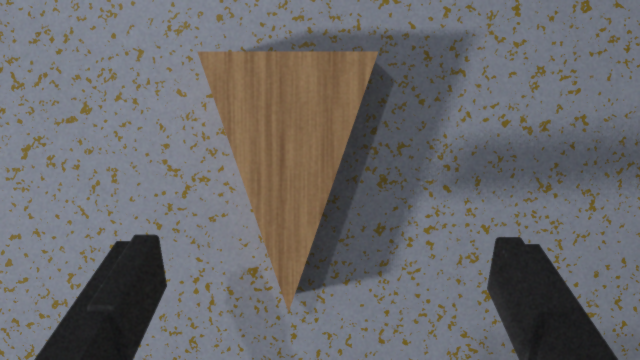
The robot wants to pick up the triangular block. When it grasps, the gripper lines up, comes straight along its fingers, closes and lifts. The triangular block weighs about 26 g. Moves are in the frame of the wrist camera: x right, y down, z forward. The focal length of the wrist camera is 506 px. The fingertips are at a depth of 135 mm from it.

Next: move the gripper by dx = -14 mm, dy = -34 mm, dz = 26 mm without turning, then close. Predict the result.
It slips out of the fingers as they lift.
